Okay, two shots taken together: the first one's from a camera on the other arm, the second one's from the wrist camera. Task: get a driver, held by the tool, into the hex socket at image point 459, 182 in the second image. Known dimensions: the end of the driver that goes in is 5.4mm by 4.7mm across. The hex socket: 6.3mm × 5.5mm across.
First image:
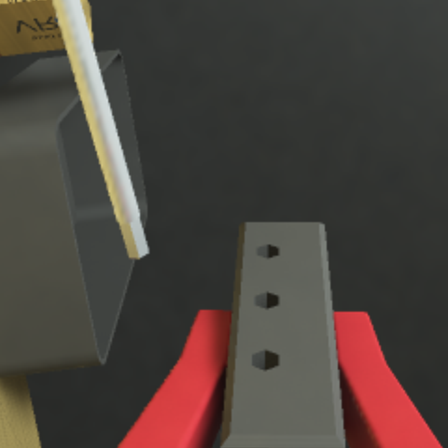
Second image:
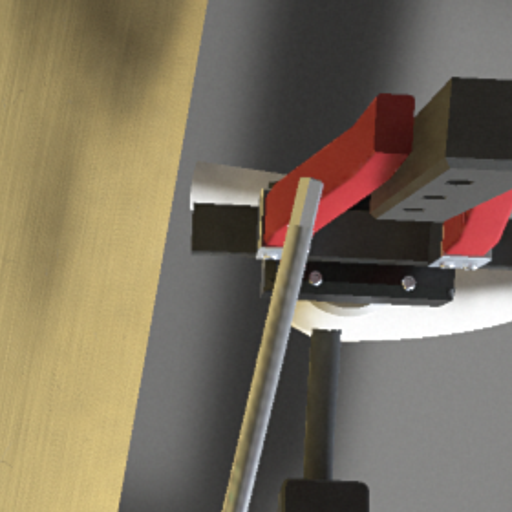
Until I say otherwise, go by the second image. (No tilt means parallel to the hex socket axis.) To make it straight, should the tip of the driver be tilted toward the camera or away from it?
The tip should be tilted 2.3° toward the camera.
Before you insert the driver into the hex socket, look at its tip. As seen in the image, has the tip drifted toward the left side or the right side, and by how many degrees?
The right side, 9.8 degrees
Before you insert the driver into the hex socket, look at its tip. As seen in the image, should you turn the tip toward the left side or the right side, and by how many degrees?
The left side, 9.8 degrees
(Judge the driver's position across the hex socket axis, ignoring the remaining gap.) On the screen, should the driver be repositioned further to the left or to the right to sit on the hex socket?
It should be repositioned further to the right.
